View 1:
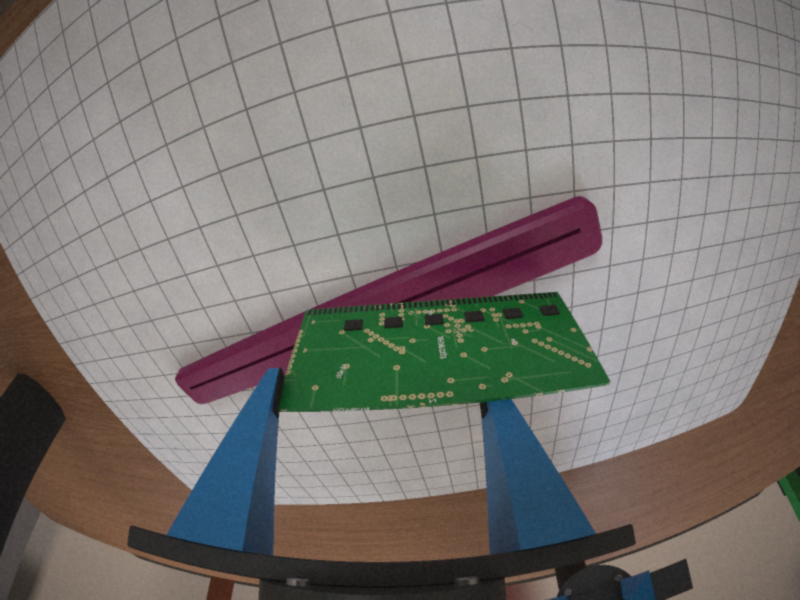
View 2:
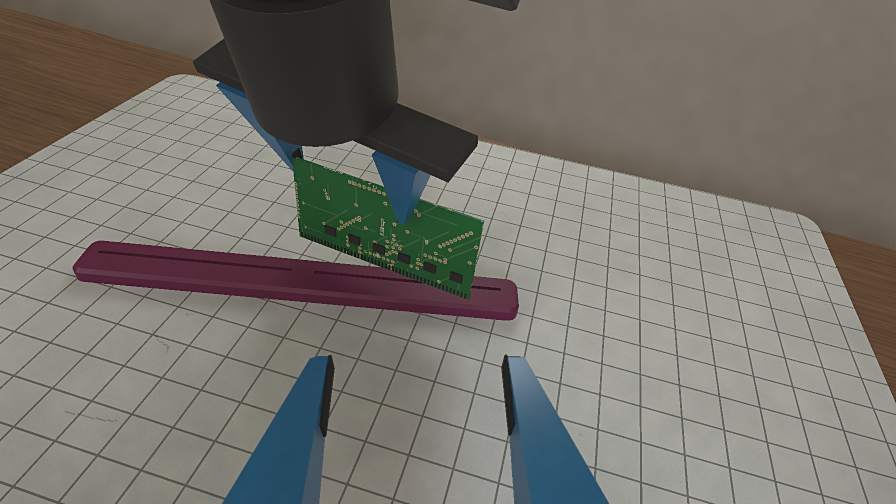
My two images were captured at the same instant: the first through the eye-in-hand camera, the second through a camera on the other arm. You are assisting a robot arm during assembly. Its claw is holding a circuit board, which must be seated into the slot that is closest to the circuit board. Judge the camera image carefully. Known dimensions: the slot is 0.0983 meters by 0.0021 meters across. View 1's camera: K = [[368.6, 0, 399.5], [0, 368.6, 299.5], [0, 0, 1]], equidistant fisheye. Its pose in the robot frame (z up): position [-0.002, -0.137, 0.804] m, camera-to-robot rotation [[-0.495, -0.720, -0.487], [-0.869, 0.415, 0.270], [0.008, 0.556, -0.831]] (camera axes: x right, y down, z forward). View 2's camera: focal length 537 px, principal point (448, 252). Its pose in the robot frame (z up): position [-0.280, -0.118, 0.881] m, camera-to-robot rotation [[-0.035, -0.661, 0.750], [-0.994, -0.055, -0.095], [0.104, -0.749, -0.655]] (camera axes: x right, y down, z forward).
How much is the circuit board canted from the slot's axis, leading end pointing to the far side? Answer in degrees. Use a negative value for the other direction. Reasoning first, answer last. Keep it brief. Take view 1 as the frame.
Leading end at (434, 302)
30 mm back along its center line: (442, 356)
If it were straight, that would be at (442, 356)
The difference has a component of 0.0 px to the near side
At about 2.36 px/mm, that's 0.0 / 2.36 = 0.0 mm
Its rear end leans asin(0.0 / 30) = 0° that way
So: 0
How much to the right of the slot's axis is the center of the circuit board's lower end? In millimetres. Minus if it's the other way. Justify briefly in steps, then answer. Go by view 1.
Leading end at (434, 302), slot at (466, 276)
Gap along the axis ≈ 8.3 mm
Pushed straight in, it lands at (432, 290)
Its miss has a component of 36.1 px left
Scale that way ≈ 2.56 px/mm
Offset = 36.1 / 2.56 = 14.1 mm
So: -14.1
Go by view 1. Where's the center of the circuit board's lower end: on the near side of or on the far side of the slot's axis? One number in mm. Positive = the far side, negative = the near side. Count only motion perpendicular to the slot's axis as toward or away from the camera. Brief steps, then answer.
View 1: leading end at (434, 302), slot at (466, 276)
View 2: leading end at (381, 266), slot at (408, 280)
Let g be the gap along the axis, d the offset away from view 1's camera, and s the offset to the right in view 1
s ≈ -14.1 mm
In view 1 it looks 5.4 mm out along the axis: 0.53 g + 0.85 d + 0.08 s = 5.4
In view 2 it looks 6.4 mm out along the axis: 0.71 g - 0.68 d - 0.15 s = 6.4
Solving: g = 8.4 mm, d = 2.5 mm
So: 2.5
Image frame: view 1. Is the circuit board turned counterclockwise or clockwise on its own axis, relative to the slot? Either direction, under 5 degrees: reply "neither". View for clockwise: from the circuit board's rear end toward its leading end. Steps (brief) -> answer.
Across its leading end, its midline runs from (313, 310) to (551, 293)
Matched to the slot, that would run from (329, 343) to (549, 255)
So it's rolled about 21° clockwise
So: Clockwise
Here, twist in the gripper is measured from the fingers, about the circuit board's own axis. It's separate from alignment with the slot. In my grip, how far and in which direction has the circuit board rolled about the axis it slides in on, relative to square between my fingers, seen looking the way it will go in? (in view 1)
7° counterclockwise
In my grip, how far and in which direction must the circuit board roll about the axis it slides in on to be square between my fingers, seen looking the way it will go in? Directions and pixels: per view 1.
7° clockwise
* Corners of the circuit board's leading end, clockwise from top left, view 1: (312, 308), (551, 291), (550, 295), (313, 312)
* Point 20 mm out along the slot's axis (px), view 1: (475, 306)
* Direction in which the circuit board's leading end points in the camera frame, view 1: [-0.01, -0.56, 0.83]
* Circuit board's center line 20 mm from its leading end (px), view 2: (382, 236)
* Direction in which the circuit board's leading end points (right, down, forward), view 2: [-0.10, 0.75, 0.65]
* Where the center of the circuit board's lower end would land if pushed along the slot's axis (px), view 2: (381, 277)
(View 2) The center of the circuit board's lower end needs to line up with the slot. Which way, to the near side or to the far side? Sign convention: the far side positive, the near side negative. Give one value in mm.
-1.1
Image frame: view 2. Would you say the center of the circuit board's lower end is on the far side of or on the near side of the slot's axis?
Far side
